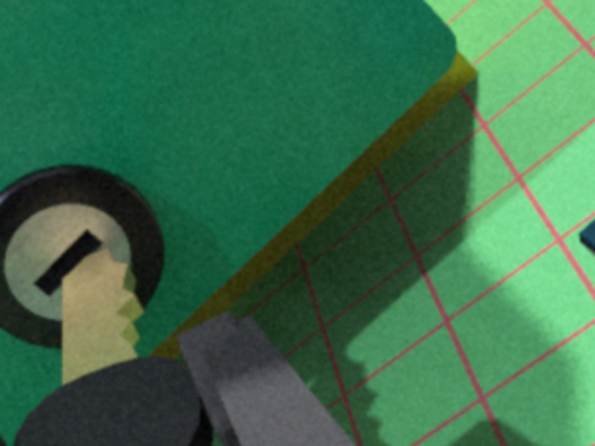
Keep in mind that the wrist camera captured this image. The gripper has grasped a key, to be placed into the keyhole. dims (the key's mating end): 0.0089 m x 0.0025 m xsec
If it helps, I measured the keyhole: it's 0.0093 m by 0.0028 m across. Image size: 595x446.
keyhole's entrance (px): (67, 263)
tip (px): (101, 260)
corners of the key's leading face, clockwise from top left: (86, 256), (107, 247), (116, 264), (95, 272)
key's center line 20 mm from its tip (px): (106, 360)
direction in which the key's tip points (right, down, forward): [0.04, -0.59, 0.80]
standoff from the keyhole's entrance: 0.4 mm
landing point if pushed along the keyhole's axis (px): (100, 258)
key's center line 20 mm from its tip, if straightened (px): (128, 338)
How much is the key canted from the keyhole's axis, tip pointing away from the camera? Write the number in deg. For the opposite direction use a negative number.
-5
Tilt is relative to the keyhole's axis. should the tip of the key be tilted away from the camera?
yes
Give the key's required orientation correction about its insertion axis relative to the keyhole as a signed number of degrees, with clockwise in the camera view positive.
-21°
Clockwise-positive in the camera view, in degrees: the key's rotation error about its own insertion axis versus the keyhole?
21°
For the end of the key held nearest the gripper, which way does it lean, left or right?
left
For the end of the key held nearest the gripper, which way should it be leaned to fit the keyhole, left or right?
right
